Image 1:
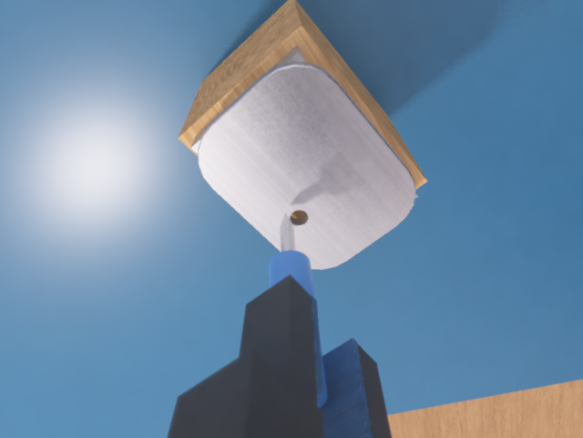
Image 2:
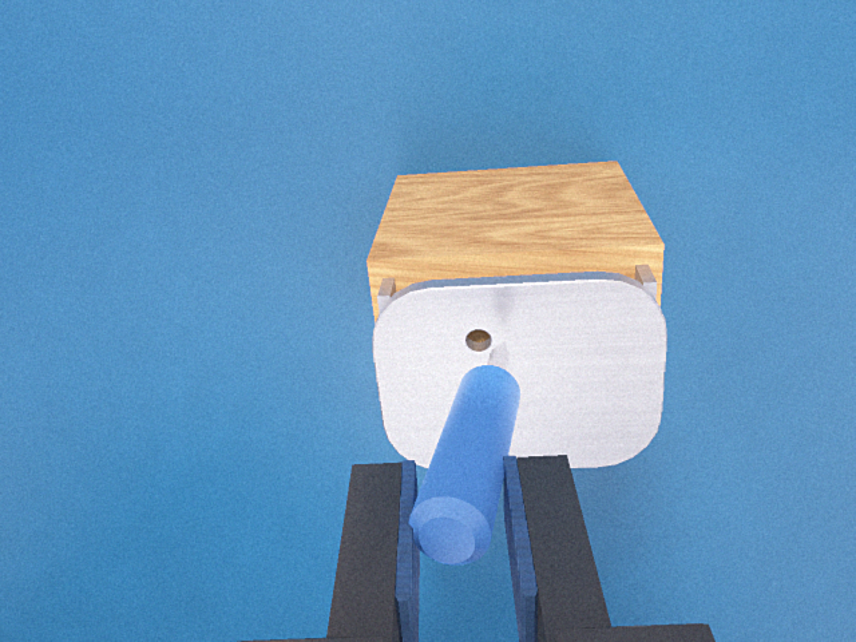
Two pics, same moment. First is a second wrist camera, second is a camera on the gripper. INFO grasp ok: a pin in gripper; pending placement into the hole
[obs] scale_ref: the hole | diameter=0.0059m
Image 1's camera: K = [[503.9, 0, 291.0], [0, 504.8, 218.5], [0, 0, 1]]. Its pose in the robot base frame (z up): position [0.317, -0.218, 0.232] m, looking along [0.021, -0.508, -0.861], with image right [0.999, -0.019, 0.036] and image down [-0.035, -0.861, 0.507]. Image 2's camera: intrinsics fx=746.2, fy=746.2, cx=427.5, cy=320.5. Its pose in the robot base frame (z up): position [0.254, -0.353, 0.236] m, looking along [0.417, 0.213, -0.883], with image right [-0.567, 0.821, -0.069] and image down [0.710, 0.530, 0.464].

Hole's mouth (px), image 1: (299, 218)
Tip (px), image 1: (285, 214)
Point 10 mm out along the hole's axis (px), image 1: (300, 234)
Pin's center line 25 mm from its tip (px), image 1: (290, 269)
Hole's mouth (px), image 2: (478, 341)
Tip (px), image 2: (503, 343)
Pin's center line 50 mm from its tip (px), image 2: (467, 469)
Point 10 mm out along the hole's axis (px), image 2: (478, 363)
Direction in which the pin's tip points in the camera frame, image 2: [0.21, -0.39, 0.90]
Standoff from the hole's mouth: 3.5 mm
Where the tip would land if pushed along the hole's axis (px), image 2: (503, 335)
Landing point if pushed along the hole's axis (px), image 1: (285, 209)
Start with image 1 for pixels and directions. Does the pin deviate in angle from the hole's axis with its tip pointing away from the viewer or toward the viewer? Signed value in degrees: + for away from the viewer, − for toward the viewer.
-9
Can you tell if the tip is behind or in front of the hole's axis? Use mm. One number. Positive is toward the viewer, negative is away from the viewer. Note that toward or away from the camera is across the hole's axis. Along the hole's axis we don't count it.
3.9
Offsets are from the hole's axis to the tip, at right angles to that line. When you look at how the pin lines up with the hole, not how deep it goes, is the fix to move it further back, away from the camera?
Yes
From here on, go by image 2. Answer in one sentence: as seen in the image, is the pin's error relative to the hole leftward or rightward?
Its error is rightward.
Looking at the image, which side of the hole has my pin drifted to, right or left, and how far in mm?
Right, 5.7 mm
